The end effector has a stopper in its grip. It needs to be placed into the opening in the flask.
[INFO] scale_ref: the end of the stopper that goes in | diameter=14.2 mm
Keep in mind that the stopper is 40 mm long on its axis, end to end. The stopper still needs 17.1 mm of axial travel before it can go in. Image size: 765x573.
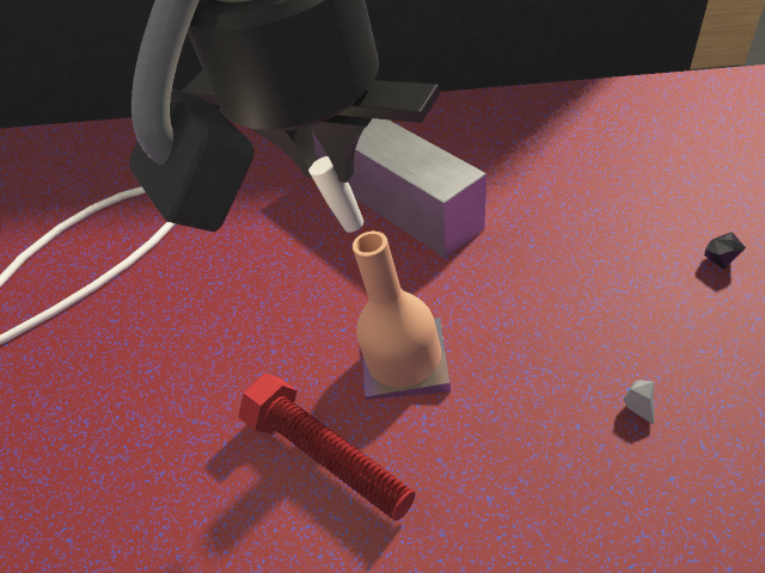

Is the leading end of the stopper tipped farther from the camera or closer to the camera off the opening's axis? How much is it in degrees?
6° closer
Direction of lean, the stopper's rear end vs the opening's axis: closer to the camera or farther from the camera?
Farther
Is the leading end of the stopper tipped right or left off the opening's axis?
Right
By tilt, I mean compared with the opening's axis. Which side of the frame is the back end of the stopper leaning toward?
Left
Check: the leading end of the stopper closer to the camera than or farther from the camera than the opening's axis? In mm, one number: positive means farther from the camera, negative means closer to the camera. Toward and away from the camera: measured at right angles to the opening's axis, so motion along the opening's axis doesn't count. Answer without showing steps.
-1.6
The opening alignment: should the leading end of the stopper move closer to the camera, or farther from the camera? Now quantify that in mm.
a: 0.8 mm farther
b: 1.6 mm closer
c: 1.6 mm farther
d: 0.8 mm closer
c
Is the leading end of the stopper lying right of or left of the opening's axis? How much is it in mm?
5.1 mm left
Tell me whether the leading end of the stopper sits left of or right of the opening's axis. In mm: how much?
5.1 mm left
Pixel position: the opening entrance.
(369, 243)
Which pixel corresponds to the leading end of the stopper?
(354, 224)
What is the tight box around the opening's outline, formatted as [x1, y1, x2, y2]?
[356, 233, 382, 252]
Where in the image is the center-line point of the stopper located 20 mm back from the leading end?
(338, 195)
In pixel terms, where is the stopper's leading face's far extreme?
(352, 219)
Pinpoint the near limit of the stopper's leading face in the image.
(355, 230)
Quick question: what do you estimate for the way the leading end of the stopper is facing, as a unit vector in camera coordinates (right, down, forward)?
[0.36, 0.69, 0.63]
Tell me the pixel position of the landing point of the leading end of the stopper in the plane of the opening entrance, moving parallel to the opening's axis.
(361, 247)
